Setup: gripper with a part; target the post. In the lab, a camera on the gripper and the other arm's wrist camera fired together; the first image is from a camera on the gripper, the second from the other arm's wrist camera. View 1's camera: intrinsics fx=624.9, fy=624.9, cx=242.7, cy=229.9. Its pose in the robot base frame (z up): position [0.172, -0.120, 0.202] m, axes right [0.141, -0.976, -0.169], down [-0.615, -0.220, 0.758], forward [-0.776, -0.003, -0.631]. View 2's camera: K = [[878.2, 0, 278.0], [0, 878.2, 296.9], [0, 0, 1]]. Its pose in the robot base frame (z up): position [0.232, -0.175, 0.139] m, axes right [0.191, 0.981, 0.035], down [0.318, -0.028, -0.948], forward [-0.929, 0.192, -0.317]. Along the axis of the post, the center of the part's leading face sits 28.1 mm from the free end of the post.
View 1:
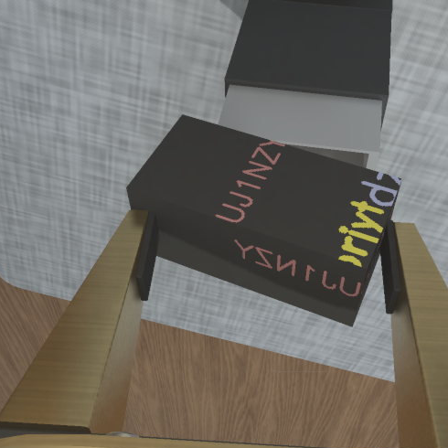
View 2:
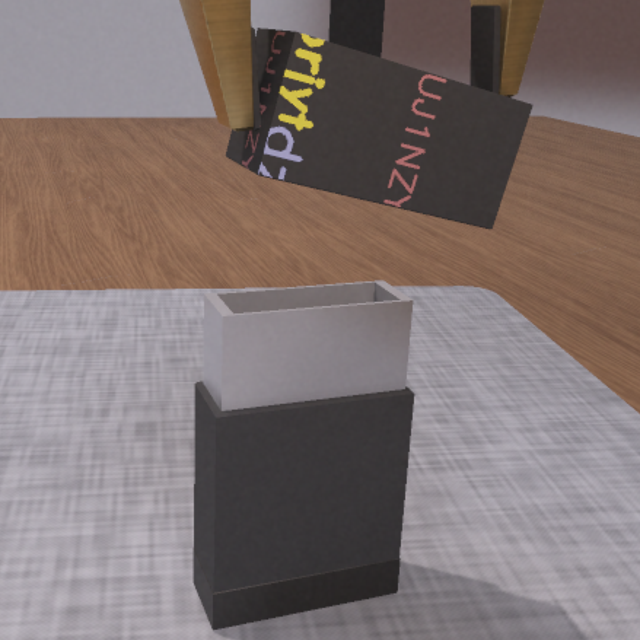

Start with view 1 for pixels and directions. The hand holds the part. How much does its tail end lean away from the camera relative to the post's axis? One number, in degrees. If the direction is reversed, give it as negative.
1
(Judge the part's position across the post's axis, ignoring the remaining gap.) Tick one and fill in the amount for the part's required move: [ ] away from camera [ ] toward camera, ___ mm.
Away from camera, 22.4 mm
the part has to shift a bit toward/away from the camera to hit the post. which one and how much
away, 22.4 mm
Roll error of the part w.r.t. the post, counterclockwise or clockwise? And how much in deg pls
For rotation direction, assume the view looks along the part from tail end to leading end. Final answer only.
0°
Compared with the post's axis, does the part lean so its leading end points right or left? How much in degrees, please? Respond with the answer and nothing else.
Right, 14°
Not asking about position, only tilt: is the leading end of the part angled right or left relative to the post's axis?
Right
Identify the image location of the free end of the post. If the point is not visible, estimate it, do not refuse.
[294, 163]
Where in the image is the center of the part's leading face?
[285, 177]
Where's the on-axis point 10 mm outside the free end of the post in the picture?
[290, 189]
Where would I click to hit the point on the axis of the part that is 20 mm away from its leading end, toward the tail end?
[249, 242]
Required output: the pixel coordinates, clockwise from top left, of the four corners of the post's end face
[215, 133], [379, 152], [370, 192], [217, 173]
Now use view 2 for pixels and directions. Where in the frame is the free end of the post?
[308, 297]
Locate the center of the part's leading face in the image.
[358, 193]
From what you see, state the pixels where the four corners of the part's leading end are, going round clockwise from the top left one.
[225, 156], [440, 207], [491, 230], [257, 175]
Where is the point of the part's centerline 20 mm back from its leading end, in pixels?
[389, 89]
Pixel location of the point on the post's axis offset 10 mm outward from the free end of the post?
[310, 253]
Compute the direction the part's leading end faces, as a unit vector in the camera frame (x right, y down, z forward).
[-0.26, 0.94, 0.22]
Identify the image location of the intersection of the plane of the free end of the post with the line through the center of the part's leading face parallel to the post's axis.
[350, 331]
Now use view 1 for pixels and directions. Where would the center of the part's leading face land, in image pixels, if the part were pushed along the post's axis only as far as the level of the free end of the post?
[299, 98]
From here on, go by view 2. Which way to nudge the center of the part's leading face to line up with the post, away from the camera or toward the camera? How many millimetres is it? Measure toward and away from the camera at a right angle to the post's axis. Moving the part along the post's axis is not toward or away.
Away, 20.5 mm
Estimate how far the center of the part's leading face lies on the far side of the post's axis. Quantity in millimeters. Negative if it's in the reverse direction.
-20.5
